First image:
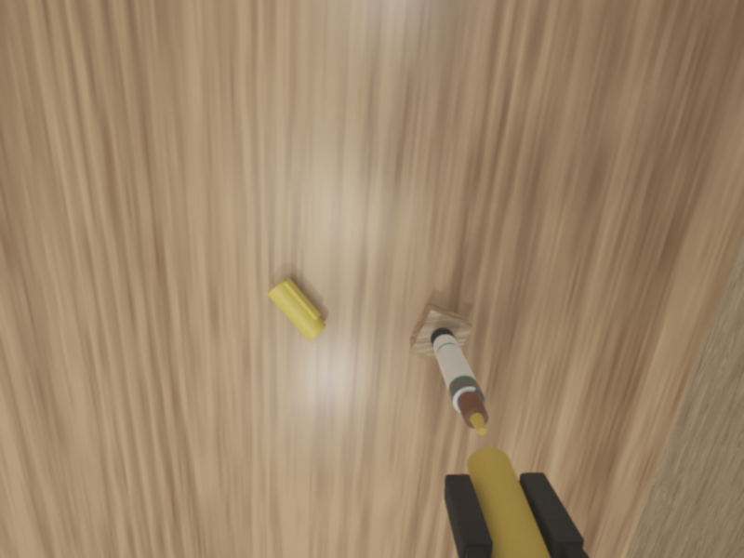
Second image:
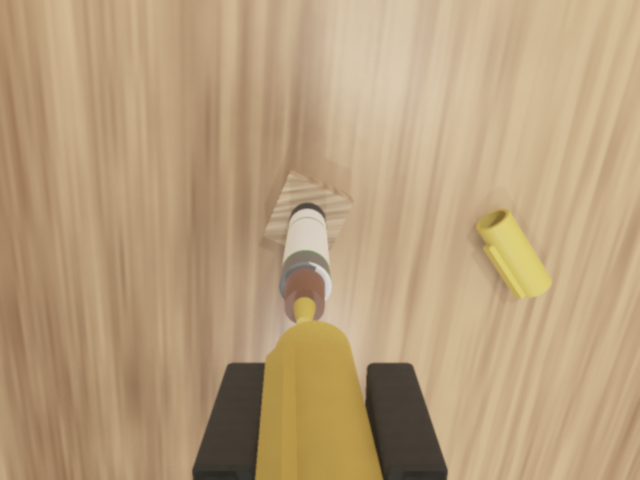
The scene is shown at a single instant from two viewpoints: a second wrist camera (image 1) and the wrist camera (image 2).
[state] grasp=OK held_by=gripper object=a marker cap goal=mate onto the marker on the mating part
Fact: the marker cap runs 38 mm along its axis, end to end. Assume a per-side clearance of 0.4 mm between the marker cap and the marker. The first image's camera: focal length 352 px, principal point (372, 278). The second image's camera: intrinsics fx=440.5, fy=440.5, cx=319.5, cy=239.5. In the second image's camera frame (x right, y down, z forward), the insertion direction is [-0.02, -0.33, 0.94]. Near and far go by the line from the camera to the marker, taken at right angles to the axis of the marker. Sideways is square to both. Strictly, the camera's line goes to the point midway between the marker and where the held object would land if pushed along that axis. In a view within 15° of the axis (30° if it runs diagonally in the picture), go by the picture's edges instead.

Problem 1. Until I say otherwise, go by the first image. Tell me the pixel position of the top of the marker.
(482, 431)
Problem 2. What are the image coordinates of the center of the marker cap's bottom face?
(488, 464)
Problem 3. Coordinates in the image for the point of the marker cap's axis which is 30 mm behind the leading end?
(517, 552)
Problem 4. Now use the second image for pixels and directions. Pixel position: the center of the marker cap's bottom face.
(312, 354)
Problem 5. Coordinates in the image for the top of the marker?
(303, 323)
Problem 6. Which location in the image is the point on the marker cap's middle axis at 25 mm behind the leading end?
(322, 455)
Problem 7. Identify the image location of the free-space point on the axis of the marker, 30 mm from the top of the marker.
(300, 417)
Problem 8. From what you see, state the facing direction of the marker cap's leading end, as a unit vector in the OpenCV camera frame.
[-0.07, -0.32, 0.94]
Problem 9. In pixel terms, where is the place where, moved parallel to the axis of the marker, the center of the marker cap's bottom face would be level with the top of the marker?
(312, 317)
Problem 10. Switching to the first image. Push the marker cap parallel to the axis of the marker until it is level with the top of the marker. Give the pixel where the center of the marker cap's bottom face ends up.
(476, 435)
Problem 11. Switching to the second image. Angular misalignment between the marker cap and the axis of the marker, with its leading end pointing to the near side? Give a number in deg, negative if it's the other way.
0
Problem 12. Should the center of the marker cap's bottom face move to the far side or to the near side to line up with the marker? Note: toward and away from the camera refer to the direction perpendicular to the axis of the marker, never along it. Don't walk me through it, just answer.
far side
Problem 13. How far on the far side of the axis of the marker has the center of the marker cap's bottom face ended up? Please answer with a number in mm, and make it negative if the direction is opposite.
-2
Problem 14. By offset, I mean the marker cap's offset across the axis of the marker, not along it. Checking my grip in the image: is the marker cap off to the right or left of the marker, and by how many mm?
Right, 2 mm
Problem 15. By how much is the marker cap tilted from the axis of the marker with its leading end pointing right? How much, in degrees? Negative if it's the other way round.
-3
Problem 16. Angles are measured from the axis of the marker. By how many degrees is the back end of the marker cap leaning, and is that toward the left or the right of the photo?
3°, toward the right.
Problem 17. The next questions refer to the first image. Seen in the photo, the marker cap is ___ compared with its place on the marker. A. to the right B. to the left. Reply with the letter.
B
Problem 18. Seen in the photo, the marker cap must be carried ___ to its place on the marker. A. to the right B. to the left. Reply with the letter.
A
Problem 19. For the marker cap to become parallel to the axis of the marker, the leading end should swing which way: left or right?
left
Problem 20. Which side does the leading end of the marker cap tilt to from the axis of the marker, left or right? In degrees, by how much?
right, 3°
